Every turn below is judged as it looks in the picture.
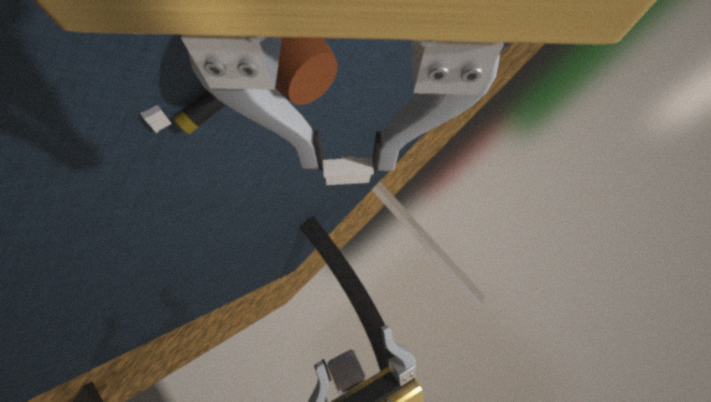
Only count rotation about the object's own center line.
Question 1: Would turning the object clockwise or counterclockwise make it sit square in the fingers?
Clockwise
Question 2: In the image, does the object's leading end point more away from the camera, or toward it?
Away
